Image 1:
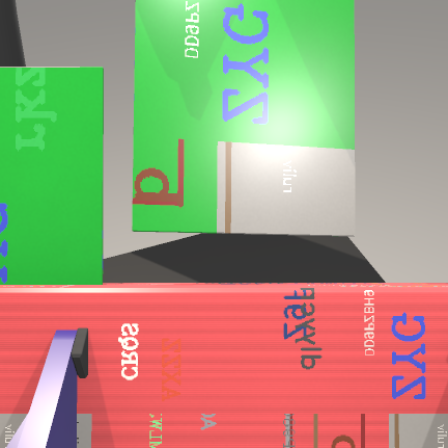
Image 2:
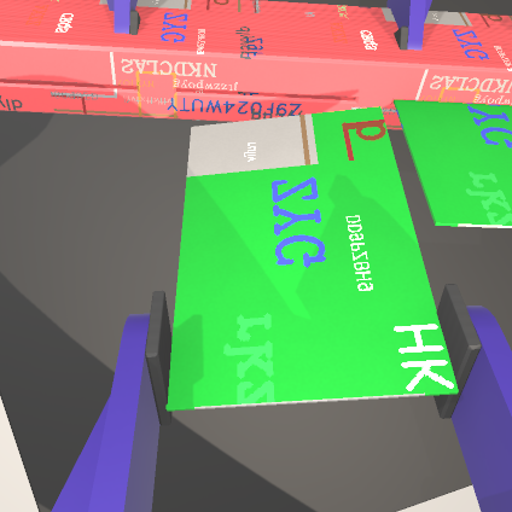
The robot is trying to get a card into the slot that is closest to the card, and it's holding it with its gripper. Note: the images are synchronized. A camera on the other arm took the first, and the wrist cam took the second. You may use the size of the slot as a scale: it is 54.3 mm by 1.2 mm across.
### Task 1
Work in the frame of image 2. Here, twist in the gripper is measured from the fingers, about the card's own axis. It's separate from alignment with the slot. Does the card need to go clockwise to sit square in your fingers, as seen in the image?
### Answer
Yes
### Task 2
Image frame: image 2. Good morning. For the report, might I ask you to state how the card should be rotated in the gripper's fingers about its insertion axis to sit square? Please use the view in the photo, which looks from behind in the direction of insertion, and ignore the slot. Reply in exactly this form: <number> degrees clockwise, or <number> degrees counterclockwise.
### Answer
7 degrees clockwise
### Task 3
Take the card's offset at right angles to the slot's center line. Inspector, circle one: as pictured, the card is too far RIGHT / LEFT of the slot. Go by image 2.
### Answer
Right
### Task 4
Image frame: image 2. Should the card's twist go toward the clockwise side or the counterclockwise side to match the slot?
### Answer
clockwise
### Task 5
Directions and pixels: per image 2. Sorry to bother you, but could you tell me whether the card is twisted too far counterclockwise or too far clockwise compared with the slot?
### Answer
Counterclockwise
